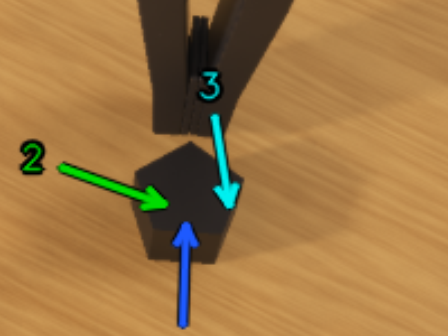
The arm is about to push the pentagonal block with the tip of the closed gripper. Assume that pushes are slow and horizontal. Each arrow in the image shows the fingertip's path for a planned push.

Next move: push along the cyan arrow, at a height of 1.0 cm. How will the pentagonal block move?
It slides, and turns clockwise by about 25° (seen from above).
